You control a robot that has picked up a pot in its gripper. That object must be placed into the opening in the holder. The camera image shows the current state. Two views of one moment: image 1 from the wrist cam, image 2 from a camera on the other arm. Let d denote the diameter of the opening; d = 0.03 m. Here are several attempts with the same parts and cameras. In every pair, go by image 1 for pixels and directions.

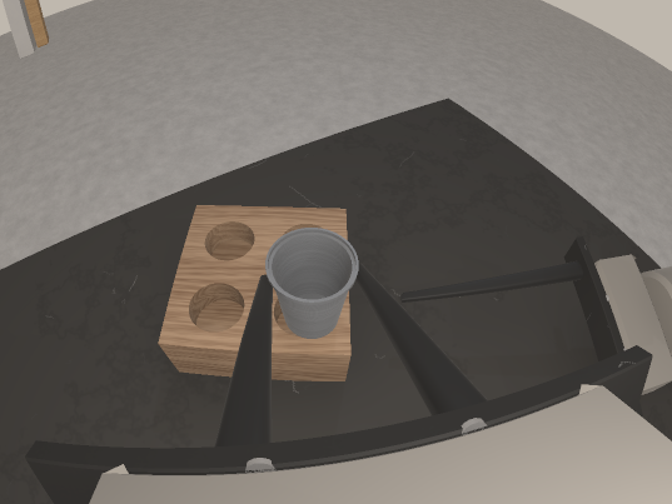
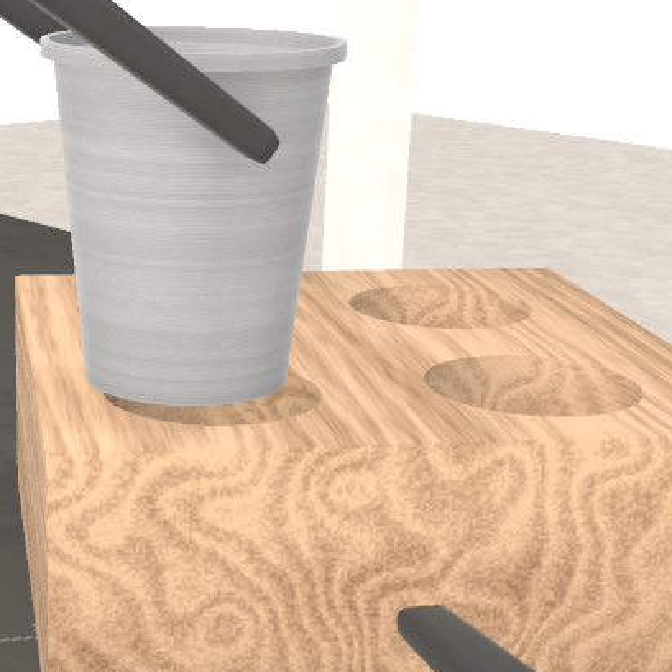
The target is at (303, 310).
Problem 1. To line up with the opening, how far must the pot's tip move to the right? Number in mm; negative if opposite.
-4.3
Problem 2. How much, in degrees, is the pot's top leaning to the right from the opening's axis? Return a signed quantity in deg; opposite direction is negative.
0
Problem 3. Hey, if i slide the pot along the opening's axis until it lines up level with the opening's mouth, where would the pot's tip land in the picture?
(311, 318)

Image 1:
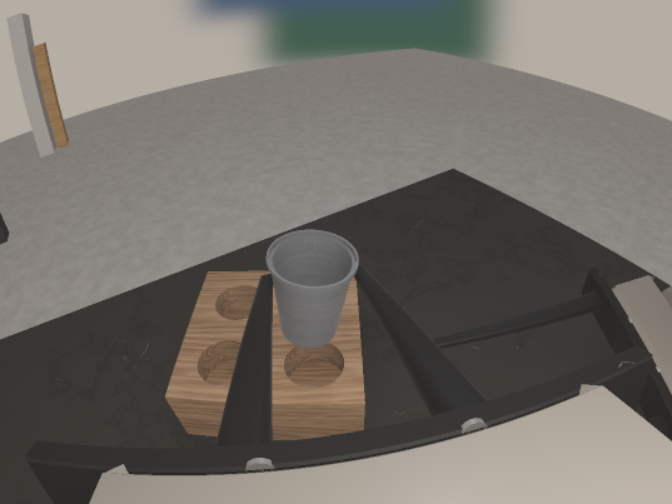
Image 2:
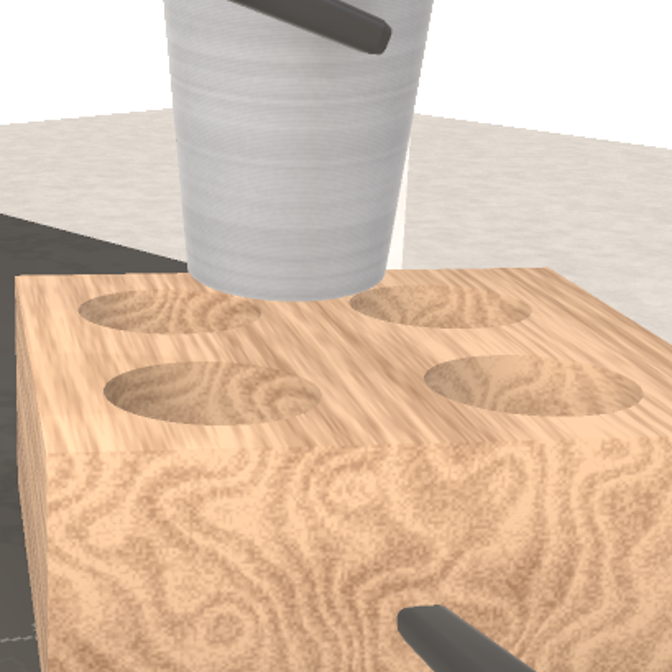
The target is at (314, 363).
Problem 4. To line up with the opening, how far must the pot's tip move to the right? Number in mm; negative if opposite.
0.3
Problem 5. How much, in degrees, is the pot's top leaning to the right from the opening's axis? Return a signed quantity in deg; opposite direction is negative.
6
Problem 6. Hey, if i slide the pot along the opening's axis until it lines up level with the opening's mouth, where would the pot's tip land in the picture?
(311, 348)

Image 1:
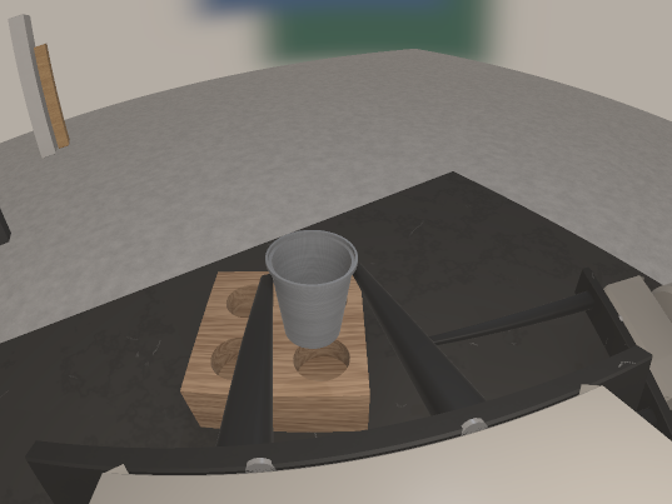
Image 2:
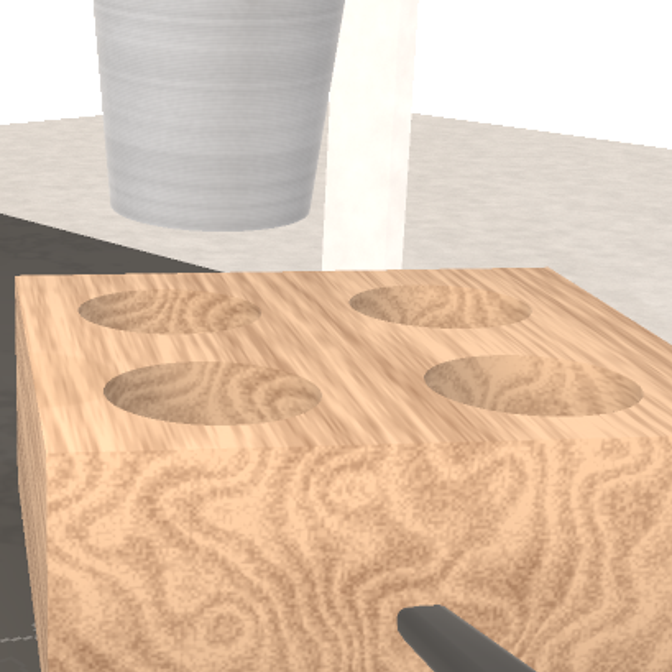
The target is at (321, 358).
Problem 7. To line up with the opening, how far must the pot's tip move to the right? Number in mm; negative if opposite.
2.9
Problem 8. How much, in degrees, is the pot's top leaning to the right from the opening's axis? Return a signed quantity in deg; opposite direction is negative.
4
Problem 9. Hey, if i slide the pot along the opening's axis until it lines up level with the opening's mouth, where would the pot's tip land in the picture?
(315, 359)

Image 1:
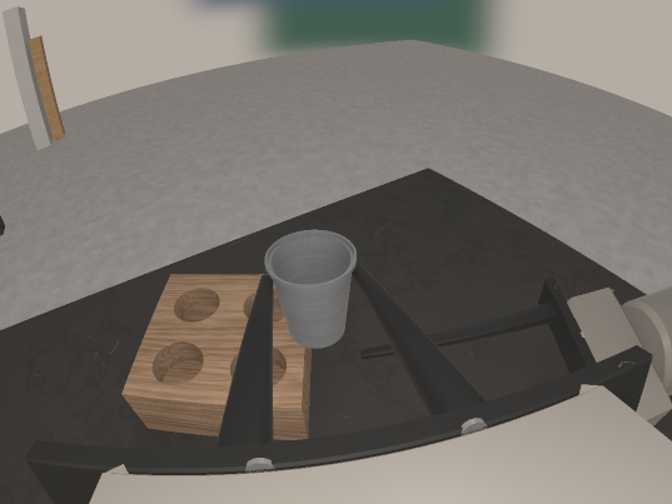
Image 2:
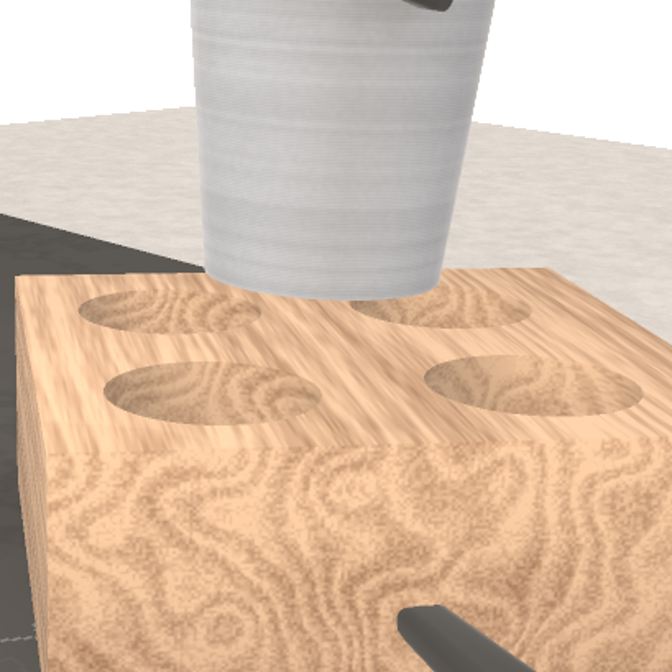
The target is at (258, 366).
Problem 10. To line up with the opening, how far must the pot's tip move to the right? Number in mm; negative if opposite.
-32.8
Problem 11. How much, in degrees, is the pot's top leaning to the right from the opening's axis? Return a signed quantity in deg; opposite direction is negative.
0
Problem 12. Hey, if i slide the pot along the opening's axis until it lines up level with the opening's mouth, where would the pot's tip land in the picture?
(319, 356)

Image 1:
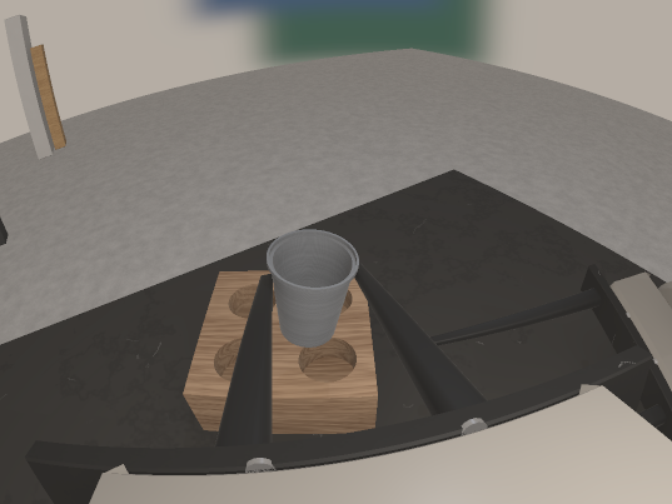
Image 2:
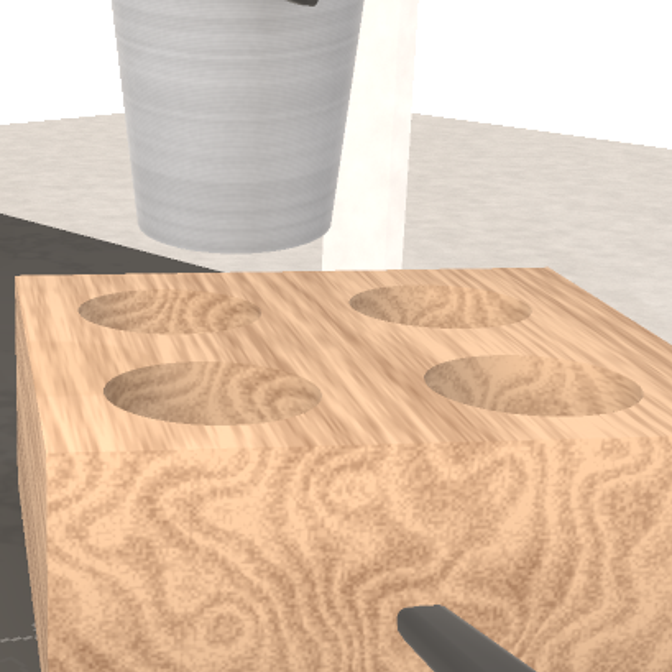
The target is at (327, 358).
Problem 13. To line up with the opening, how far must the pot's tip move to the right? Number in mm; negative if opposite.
8.3
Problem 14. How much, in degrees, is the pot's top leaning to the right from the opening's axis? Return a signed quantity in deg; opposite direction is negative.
7
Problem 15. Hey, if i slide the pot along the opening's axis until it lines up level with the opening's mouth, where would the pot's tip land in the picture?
(310, 353)

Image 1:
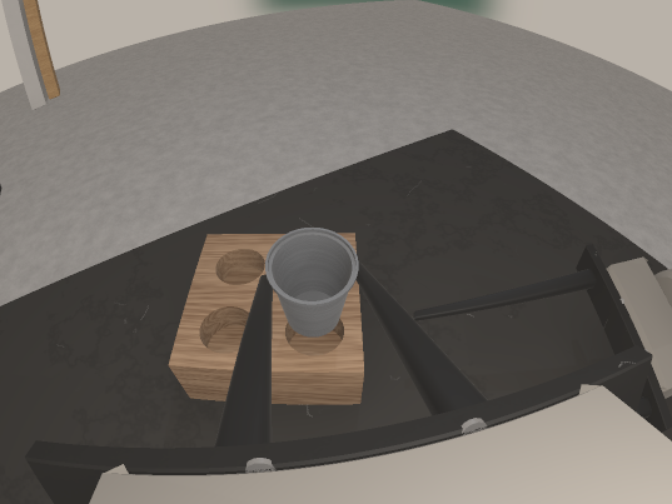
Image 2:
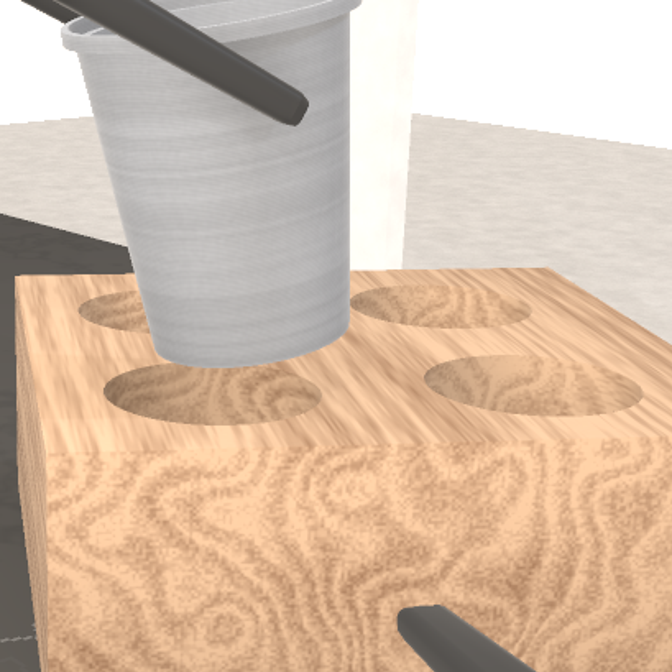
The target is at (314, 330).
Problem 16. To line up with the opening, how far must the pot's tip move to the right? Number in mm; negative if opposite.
0.0
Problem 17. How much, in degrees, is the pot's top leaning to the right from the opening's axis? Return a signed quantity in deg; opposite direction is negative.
1
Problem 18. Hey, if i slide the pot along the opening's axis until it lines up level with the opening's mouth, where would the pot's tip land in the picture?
(313, 322)
